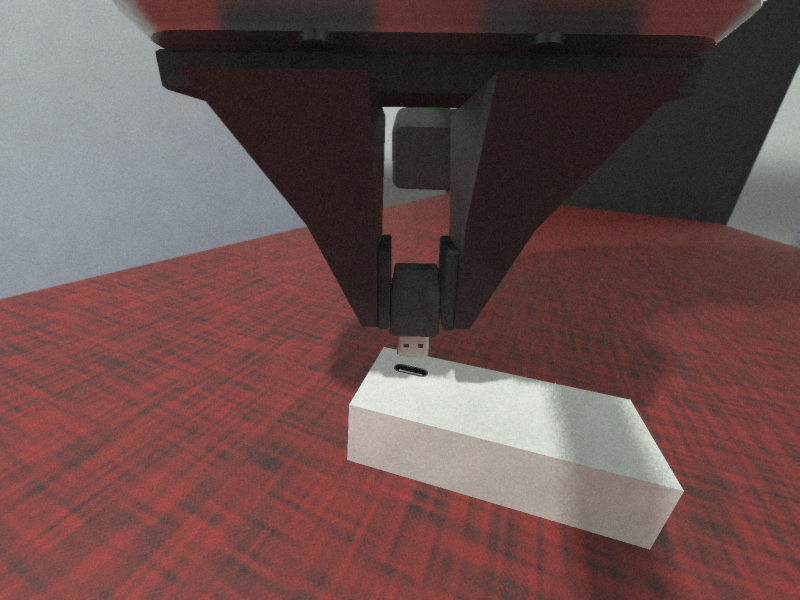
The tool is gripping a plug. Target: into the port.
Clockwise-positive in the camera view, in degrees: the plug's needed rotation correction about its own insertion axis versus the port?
14°
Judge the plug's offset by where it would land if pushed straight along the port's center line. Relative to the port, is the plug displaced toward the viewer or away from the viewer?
Toward the viewer
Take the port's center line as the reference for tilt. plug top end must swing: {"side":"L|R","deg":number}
{"side":"R","deg":4}
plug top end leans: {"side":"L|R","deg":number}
{"side":"L","deg":4}
